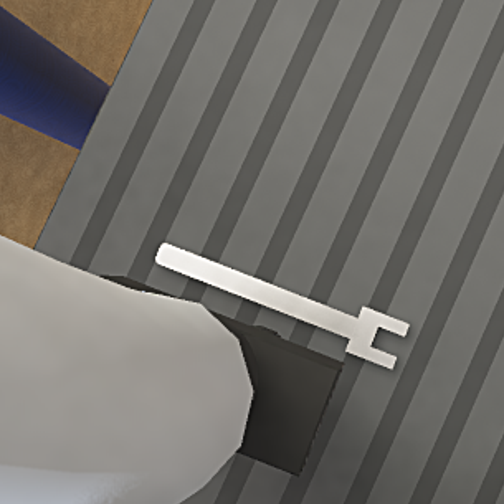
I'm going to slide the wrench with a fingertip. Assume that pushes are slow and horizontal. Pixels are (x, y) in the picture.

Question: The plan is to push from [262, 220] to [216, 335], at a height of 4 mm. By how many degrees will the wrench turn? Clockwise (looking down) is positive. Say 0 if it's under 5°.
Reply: -36
